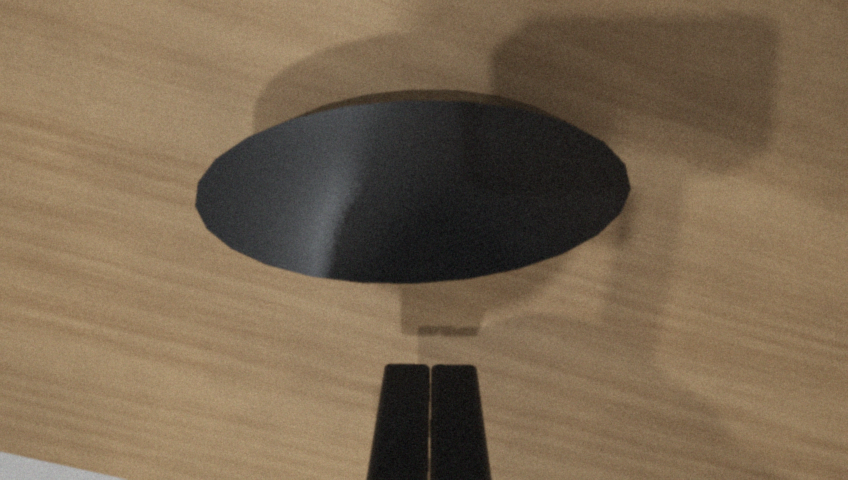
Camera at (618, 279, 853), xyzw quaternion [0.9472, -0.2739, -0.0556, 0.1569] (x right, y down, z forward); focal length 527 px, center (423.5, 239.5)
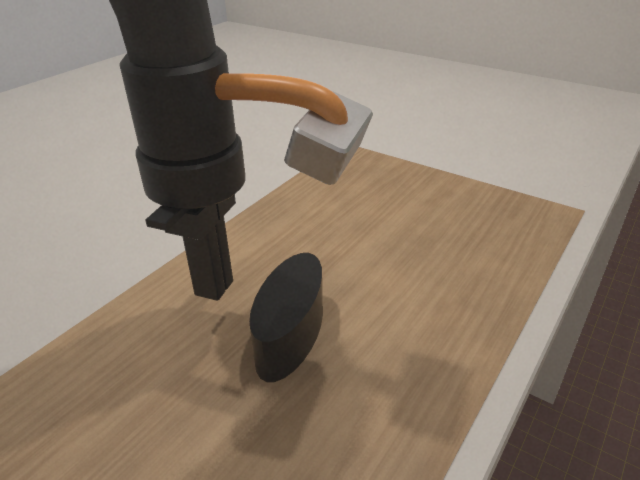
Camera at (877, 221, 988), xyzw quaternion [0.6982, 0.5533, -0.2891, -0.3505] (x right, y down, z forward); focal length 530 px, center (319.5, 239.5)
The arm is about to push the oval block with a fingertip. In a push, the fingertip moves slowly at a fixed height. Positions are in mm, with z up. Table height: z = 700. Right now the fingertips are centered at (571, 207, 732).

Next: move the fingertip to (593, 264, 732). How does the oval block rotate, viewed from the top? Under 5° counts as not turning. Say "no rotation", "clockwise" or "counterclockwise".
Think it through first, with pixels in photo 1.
The push goes from (430, 395) to (377, 177).
In photo 1, it goes mostly up.
The center of mass is at (413, 178). Projected to the push's height, it's at (411, 189).
The push's line passes left of the center of mass.
Pushing up, left of the center of mass, turns it clockwise.
Answer: clockwise

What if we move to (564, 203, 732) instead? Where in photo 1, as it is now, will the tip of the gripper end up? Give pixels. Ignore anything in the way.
(415, 415)
